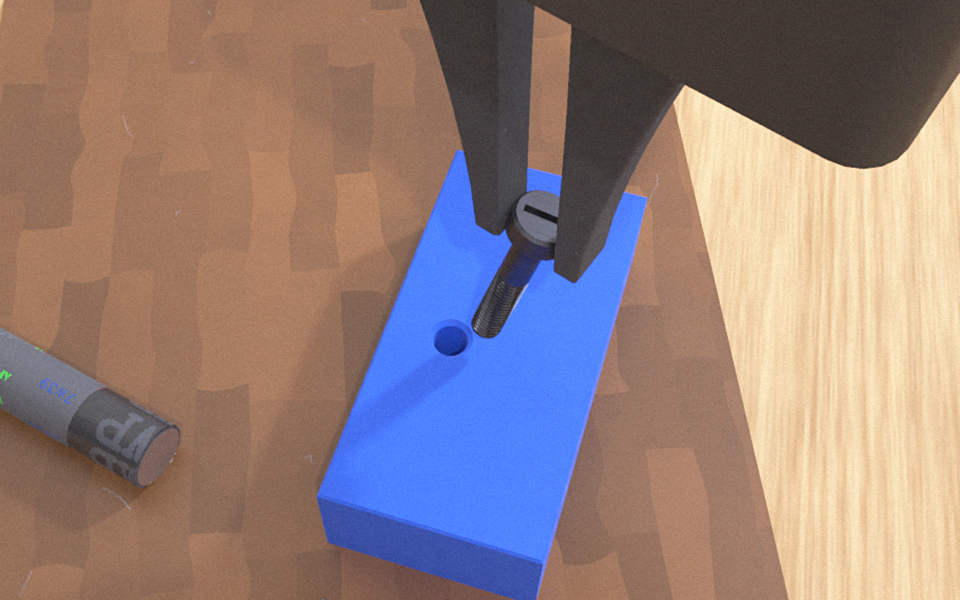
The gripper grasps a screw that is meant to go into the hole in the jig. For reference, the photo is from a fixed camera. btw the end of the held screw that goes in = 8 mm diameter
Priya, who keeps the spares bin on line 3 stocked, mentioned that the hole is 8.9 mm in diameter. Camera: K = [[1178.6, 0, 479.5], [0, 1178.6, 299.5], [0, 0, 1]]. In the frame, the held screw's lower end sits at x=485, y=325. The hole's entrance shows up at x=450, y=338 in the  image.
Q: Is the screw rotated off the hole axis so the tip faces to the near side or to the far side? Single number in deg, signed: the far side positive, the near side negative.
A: -1

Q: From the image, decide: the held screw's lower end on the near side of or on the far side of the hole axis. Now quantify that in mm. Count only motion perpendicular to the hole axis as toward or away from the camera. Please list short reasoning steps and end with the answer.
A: Tip at x=485, y=325, hole at x=450, y=338
Gap along the axis ≈ 8.2 mm
Pushed straight in, it lands at x=484, y=342
Its miss has a component of 3.0 px to the near side
Scale that way ≈ 3.42 px/mm
Offset = 3.0 / 3.42 = 0.9 mm
Final answer: 0.9 mm to the near side

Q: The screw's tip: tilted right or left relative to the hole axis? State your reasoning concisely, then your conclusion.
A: Tip at x=485, y=325
30 mm back along its center line: x=522, y=259
If it were straight, that would be at x=489, y=258
The difference has a component of 33.4 px right
At about 4.41 px/mm, that's 33.4 / 4.41 = 7.6 mm
Its rear end leans asin(7.6 / 30) = 15° that way, so its tip points left
Final answer: left

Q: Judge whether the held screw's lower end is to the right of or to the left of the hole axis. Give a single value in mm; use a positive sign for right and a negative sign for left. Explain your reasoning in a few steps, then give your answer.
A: Tip at x=485, y=325, hole at x=450, y=338
Gap along the axis ≈ 8.2 mm
Pushed straight in, it lands at x=484, y=342
Its miss has a component of 34.3 px right
Scale that way ≈ 3.94 px/mm
Offset = 34.3 / 3.94 = 8.7 mm
Final answer: 8.7

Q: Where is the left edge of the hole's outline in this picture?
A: x=433, y=337

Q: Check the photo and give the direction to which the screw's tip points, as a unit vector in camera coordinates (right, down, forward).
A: [-0.28, 0.52, 0.81]

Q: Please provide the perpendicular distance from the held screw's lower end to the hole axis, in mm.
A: 8.7
